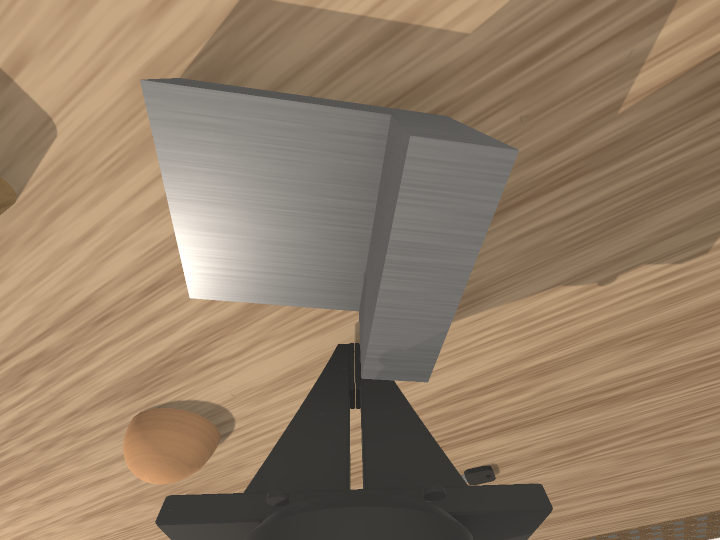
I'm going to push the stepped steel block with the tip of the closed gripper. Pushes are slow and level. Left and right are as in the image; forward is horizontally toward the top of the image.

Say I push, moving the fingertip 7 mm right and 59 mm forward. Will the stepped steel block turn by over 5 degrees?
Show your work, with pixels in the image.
The push goes from (354, 352) to (376, 223).
In the image, it goes mostly up.
The center of mass is at (334, 223). Projected to the push's height, it's at (335, 210).
The push's line passes right of the center of mass.
Pushing up, right of the center of mass, turns it counterclockwise.
Answer: Yes
